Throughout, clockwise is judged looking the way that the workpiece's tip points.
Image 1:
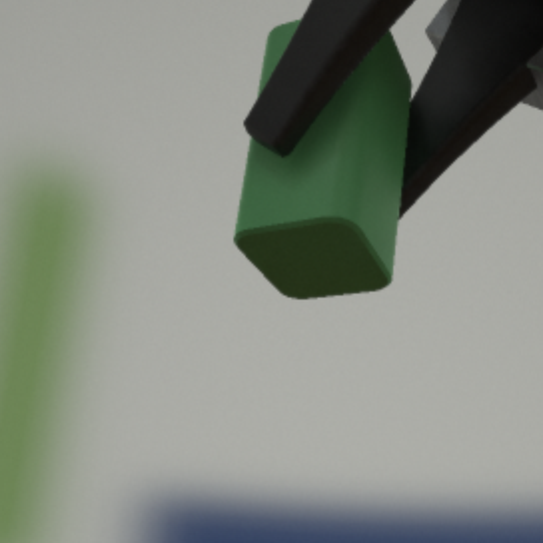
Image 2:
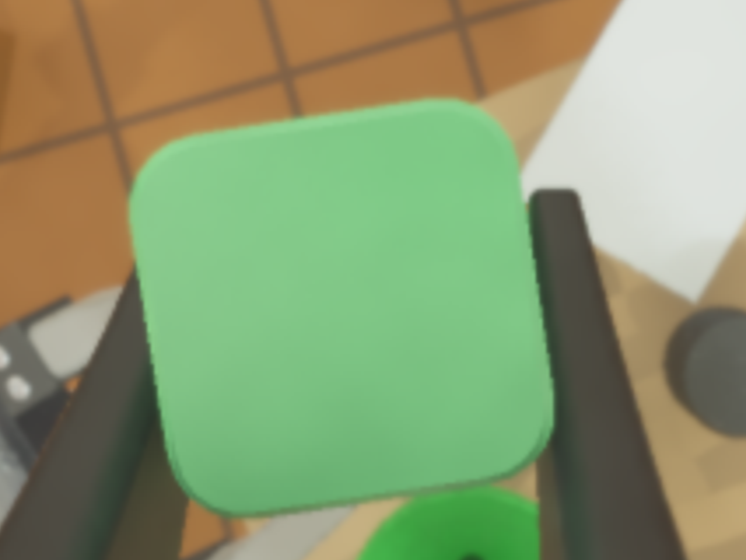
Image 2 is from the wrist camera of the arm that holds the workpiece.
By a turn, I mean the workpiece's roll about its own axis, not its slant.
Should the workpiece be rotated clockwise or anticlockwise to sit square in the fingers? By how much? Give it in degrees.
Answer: Clockwise, 8.6°

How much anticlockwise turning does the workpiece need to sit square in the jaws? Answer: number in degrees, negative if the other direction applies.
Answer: -8.6
